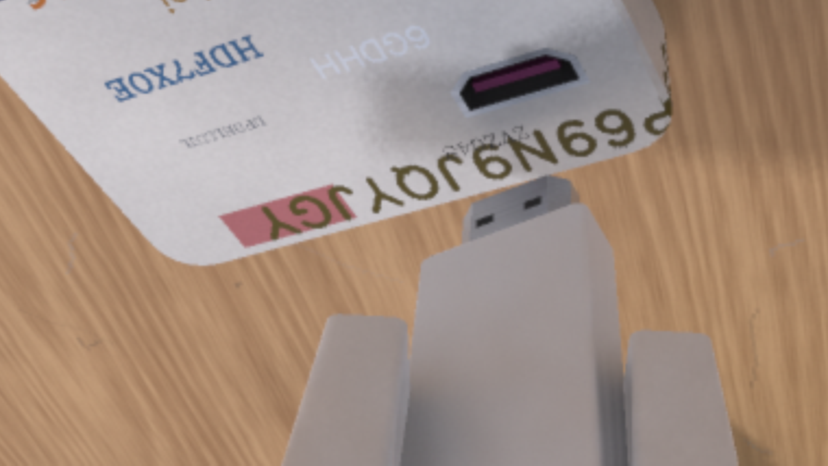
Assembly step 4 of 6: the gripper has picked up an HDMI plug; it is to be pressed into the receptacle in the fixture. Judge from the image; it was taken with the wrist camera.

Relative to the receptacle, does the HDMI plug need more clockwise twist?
Yes.
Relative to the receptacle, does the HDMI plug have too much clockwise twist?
No.
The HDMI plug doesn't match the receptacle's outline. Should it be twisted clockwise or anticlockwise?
clockwise
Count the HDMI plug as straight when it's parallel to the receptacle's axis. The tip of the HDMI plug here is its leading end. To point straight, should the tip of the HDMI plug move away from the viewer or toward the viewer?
toward
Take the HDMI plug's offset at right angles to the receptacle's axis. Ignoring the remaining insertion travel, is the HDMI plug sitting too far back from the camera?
Yes.
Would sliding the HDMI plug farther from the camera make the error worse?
Yes
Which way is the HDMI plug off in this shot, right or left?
It's off to the right.
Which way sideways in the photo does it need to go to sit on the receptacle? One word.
left
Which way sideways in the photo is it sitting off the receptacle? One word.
right
